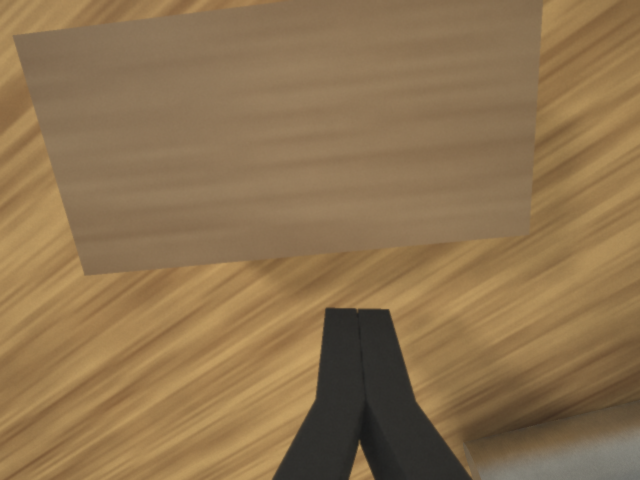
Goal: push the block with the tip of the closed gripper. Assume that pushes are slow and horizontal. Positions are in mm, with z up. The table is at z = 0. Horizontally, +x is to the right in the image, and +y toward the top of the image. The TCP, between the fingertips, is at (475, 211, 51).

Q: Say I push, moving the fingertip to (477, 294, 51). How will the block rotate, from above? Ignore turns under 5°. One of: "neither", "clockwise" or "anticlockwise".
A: anticlockwise

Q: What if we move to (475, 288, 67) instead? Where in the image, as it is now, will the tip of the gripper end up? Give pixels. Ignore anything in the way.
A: (371, 37)

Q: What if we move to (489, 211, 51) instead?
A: (401, 332)

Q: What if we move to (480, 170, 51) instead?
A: (368, 439)

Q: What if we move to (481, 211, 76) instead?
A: (387, 387)

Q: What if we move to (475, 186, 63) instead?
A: (356, 428)

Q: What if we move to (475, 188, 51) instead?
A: (353, 393)
